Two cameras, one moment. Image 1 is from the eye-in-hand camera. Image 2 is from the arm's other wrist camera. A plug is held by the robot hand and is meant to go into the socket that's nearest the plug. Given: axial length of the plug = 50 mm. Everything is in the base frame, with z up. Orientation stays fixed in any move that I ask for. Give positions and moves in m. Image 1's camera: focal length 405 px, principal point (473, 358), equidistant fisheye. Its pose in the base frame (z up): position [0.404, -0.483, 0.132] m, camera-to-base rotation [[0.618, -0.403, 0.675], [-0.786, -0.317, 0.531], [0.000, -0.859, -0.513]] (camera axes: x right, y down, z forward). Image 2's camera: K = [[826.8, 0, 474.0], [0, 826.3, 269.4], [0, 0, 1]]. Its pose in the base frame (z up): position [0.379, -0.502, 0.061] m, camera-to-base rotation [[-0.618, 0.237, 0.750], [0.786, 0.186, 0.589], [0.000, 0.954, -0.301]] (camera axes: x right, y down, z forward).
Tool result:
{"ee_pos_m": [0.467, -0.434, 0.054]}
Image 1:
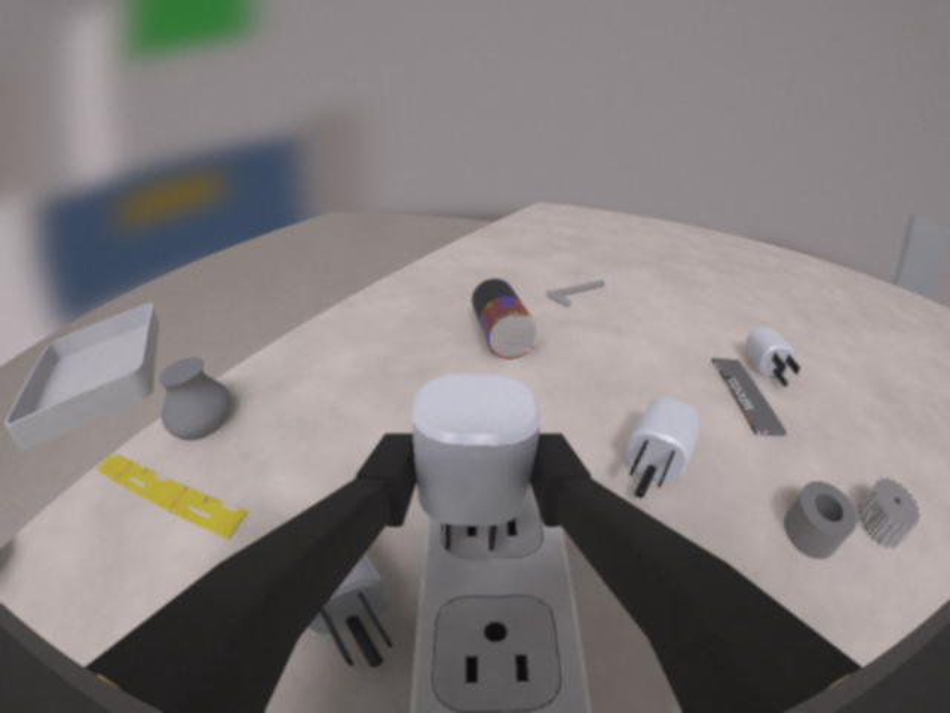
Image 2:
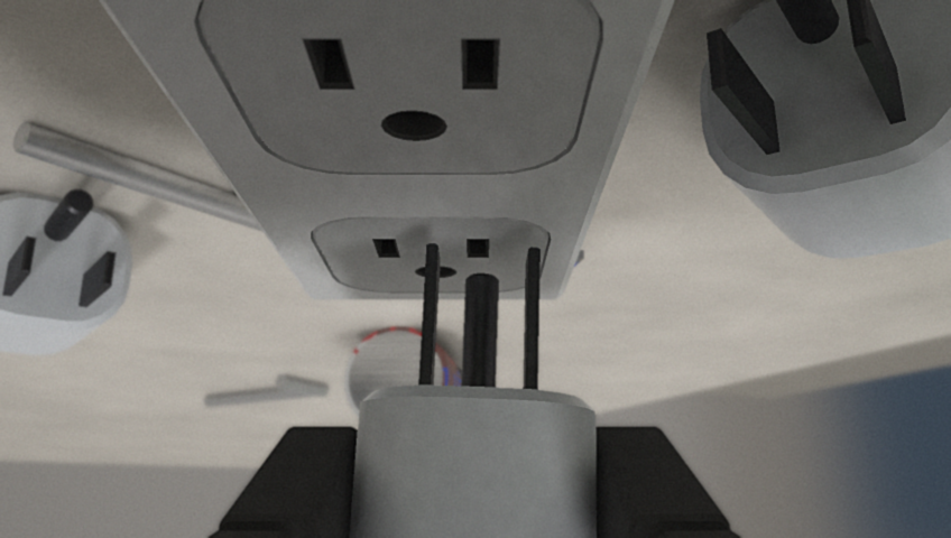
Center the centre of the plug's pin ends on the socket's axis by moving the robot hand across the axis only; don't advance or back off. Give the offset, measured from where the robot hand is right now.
[0.011, 0.000, 0.000]

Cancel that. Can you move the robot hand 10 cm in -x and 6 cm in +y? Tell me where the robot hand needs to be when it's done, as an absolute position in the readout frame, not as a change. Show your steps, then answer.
Now at [0.467, -0.434, 0.054]
Move by [-0.100, 0.060, 0.000]
x: 0.467 - 0.100 = 0.367
y: -0.434 + 0.060 = -0.374
z: 0.054 + 0.000 = 0.054
Answer: [0.367, -0.374, 0.054]
